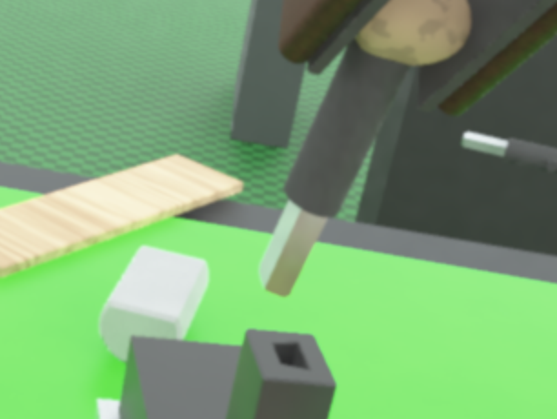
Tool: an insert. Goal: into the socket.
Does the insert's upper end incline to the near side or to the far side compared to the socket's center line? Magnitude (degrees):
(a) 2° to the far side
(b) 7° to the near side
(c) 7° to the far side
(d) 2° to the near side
d
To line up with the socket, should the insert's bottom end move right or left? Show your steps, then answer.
Tip at [270, 284], socket at [290, 354]
Gap along the axis ≈ 12.6 mm
Pushed straight in, it lands at [256, 347]
Its miss has a component of 34.2 px left
Scale that way ≈ 5.84 px/mm
Offset = 34.2 / 5.84 = 5.9 mm
=> right
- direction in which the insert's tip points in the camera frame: [-0.27, 0.82, 0.51]
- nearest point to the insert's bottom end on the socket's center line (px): [305, 291]
